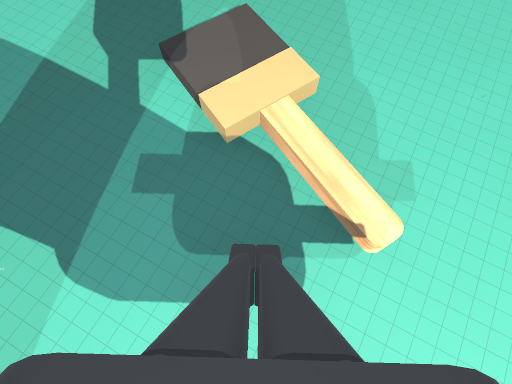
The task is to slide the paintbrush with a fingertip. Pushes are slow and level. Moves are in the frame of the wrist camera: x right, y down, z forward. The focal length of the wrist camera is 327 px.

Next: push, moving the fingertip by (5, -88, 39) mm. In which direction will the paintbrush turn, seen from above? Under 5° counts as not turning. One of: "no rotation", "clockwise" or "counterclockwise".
no rotation

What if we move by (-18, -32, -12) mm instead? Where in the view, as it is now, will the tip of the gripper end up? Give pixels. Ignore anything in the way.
(208, 188)

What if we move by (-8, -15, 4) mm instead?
(237, 225)

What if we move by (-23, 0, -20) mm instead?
(192, 273)

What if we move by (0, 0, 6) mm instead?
(255, 259)
